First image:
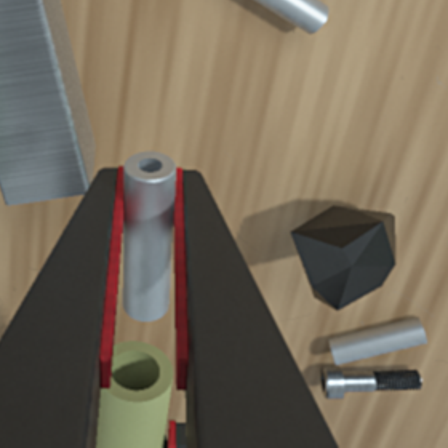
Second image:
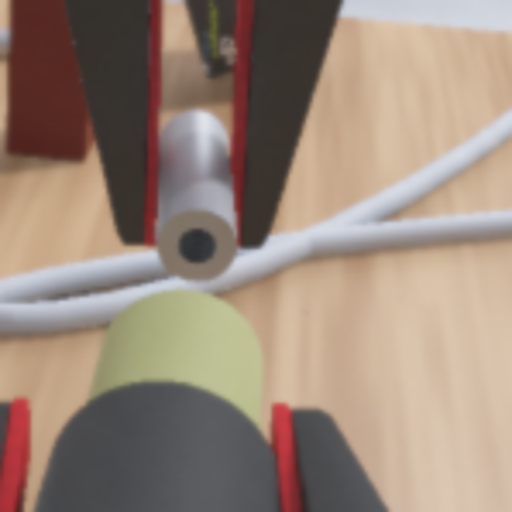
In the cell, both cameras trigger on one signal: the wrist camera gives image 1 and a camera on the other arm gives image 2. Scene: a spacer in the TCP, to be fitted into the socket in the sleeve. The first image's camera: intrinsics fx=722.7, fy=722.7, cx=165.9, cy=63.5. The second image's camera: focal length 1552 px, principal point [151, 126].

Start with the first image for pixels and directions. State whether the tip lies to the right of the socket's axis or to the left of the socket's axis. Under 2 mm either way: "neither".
neither

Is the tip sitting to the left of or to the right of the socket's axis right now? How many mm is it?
0.4 mm right
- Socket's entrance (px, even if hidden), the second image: [180, 364]
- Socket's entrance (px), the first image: [135, 370]
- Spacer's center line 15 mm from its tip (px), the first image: [148, 230]
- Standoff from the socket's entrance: 18.2 mm
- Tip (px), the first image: [145, 303]
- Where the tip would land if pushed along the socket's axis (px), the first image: [135, 385]
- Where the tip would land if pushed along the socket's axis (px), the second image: [184, 327]

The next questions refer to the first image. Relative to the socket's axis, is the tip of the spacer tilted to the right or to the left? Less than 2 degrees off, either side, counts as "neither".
Right
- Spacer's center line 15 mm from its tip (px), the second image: [195, 184]

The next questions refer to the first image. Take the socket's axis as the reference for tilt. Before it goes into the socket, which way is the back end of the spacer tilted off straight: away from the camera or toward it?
The back end is tilted 4° toward the camera.

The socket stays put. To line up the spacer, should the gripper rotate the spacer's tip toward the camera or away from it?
Rotate the tip 4° toward the camera.
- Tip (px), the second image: [197, 246]
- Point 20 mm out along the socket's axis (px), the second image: [194, 272]

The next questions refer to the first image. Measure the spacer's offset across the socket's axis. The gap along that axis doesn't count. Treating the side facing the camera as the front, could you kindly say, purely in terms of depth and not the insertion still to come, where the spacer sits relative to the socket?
In front of it
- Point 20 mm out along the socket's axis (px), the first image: [146, 280]
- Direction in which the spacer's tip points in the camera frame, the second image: [-0.01, 0.35, -0.94]

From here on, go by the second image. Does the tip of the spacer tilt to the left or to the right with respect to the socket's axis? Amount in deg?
4 degrees right

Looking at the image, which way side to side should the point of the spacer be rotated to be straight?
Left
